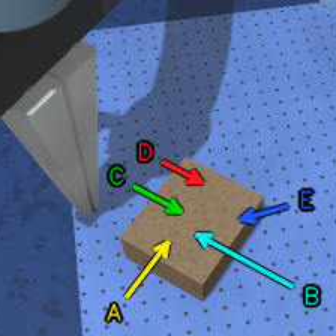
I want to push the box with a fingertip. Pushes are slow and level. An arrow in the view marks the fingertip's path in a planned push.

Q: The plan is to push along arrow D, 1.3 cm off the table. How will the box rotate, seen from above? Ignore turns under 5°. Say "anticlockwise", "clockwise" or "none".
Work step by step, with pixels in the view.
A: The push goes from (163, 162) to (201, 181).
In the view, it goes mostly right.
The center of mass is at (194, 227).
The push's line passes above the center of mass.
Pushing right, above the center of mass, turns it clockwise.
Answer: clockwise
